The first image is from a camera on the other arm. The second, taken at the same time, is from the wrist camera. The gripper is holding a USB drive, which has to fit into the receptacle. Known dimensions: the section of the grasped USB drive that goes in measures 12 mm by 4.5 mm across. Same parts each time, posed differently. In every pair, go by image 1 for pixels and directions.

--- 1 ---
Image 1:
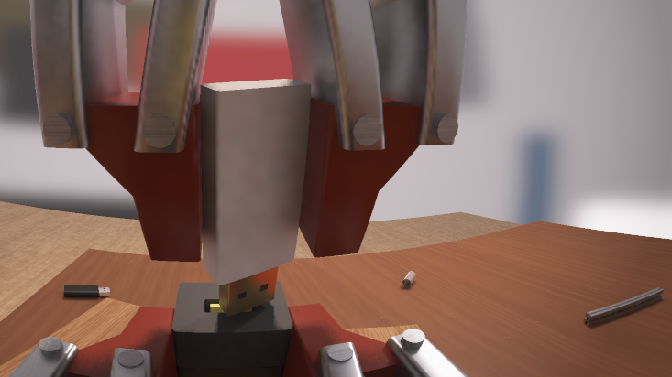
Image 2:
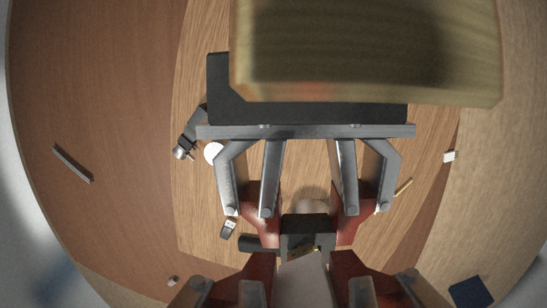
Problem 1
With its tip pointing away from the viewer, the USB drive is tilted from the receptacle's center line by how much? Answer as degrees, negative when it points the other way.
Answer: 5
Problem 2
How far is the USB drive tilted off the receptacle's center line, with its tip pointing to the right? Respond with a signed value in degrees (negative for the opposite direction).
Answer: 0
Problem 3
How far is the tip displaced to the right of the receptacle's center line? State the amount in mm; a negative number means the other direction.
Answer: 3.4
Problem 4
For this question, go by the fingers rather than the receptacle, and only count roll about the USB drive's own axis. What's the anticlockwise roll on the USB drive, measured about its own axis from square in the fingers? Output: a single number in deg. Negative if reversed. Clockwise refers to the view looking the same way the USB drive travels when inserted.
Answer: 25
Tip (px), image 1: x=246, y=302
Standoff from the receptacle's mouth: 1.1 mm

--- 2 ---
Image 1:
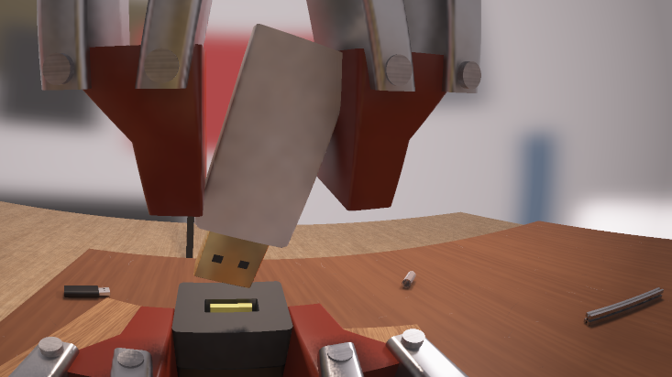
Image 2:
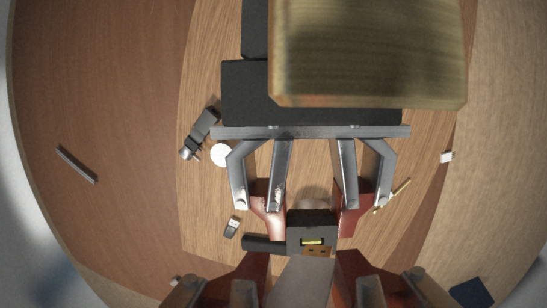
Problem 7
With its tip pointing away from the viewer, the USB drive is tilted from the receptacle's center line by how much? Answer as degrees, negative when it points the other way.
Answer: 0
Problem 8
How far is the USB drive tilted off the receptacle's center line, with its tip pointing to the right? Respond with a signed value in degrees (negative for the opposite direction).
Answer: -17
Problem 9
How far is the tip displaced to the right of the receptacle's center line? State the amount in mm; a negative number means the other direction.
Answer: -2.2
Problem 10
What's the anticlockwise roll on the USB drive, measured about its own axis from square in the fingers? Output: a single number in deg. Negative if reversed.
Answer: 0
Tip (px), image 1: x=221, y=276
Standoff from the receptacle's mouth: 10.3 mm

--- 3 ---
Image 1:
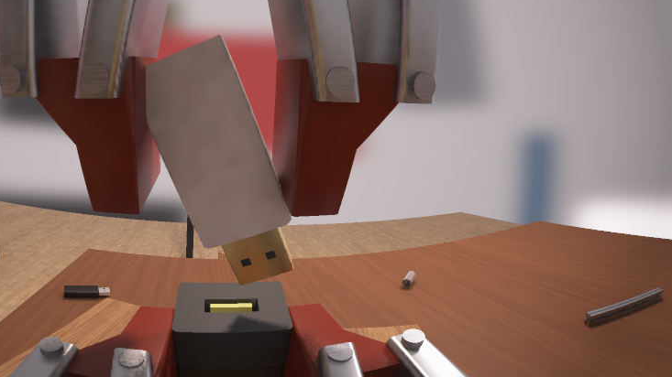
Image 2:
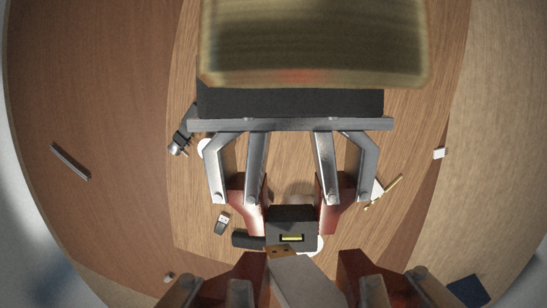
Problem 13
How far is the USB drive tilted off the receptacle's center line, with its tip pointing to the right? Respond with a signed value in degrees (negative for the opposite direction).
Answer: 22
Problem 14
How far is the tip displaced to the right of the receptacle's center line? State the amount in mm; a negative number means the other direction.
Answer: 7.3
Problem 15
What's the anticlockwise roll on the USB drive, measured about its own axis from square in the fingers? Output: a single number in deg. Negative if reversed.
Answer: -6
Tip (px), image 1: x=266, y=272
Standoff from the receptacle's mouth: 9.4 mm
